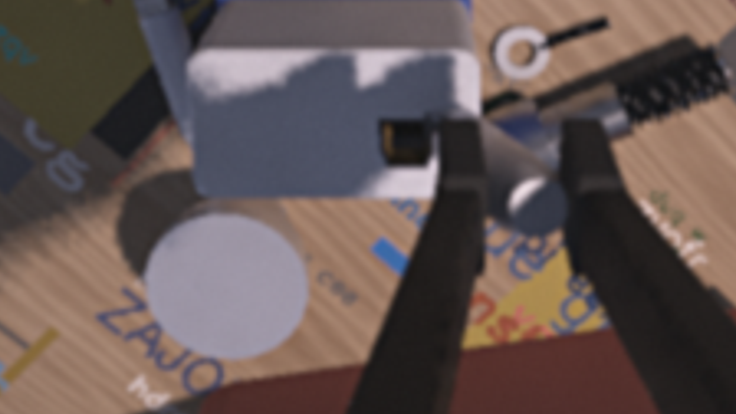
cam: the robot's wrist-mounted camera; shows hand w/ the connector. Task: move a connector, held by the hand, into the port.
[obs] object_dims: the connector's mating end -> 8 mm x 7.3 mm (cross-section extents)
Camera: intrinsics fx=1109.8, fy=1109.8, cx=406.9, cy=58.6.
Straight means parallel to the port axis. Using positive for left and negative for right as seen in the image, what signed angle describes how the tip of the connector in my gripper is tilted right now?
12°
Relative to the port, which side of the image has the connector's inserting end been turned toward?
Left
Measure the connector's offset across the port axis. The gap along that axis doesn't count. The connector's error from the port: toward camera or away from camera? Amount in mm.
Toward camera, 3.6 mm.
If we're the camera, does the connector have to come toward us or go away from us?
away from us
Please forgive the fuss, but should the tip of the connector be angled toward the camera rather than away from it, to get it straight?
Yes
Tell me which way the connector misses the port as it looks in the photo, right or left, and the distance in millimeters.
Right, 7.0 millimeters
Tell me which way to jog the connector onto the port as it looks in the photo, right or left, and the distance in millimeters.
Left, 7.0 millimeters
